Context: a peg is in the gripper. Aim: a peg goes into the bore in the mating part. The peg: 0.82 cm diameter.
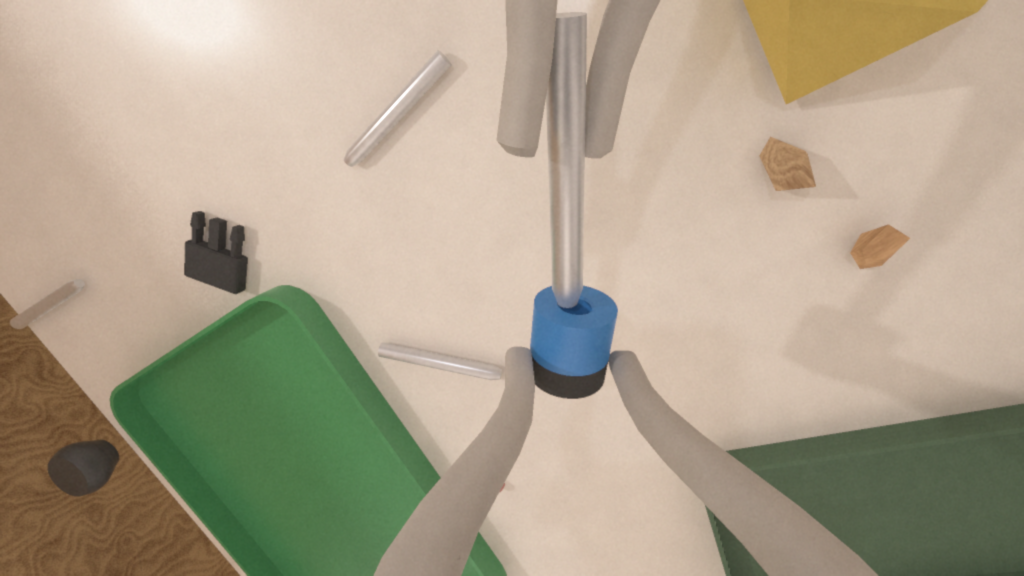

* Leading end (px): [567, 301]
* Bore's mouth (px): [575, 304]
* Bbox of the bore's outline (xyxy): [559, 296, 592, 313]
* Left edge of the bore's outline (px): [559, 302]
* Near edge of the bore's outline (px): [574, 313]
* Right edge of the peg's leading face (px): [577, 302]
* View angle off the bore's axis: 59°
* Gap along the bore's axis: 2 mm
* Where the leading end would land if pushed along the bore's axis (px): [566, 307]
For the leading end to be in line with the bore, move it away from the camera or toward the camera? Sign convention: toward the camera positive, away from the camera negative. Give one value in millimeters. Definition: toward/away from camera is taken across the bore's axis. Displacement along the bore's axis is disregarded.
-2
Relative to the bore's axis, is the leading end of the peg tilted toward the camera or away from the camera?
Away
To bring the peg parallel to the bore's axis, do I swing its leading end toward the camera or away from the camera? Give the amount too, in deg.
Toward, 6°
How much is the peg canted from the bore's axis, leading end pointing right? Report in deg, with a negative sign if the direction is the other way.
6
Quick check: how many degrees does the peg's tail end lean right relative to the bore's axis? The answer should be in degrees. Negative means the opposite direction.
-6
